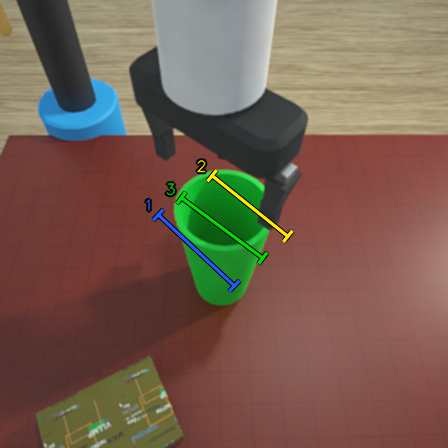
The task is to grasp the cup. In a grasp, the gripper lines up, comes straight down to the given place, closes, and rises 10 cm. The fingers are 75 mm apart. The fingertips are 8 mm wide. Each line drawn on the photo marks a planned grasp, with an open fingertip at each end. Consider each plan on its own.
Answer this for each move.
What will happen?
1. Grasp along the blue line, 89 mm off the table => It slips out as the fingers close.
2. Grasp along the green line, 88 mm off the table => It's held firmly, and lifts cleanly.
